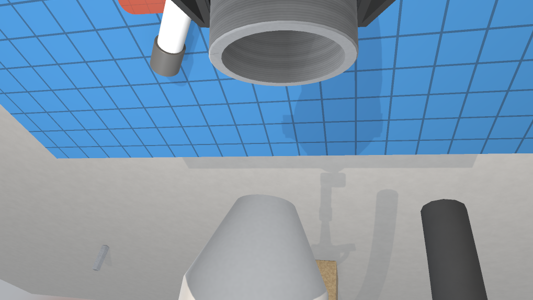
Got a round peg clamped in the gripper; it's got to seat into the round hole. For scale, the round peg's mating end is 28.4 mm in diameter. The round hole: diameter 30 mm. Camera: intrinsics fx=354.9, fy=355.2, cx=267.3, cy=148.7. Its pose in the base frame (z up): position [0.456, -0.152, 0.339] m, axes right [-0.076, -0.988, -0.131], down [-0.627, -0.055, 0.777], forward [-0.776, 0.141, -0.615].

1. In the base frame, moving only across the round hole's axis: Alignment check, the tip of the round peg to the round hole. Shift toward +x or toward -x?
-x
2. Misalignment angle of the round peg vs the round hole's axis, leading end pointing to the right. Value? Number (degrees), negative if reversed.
6
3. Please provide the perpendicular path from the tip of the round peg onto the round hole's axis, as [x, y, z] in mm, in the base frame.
[-2.7, -3.5, -1.8]
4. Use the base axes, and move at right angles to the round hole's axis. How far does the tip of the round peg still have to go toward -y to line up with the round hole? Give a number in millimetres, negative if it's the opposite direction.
3.5
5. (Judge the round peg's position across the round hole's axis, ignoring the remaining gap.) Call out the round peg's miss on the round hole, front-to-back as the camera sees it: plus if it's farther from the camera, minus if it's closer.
-2.9 mm
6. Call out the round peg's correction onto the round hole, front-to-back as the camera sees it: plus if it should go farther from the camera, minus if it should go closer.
+2.9 mm
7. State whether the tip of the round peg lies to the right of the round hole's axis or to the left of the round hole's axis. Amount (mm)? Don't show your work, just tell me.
left, 3.9 mm
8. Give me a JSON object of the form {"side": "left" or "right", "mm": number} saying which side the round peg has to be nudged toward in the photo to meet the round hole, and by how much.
{"side": "right", "mm": 3.9}
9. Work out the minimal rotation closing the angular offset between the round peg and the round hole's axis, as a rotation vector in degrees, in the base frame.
[4, -20, 1]
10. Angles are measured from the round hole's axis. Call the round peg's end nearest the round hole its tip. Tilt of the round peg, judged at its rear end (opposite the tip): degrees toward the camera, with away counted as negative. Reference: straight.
19°
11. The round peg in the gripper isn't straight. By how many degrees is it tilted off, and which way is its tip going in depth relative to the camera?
19°, tip away from the camera
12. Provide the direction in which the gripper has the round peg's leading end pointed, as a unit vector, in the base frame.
[0.16, 0.00, -0.99]
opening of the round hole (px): [282, 61]
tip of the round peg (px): [265, 205]
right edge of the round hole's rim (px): [344, 60]
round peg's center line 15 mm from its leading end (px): [257, 277]
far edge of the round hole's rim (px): [281, 82]
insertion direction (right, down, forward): [0.01, -0.98, 0.17]
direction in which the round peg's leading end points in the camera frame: [0.11, -0.87, 0.48]
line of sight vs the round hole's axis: 66°
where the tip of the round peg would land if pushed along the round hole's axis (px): [266, 56]
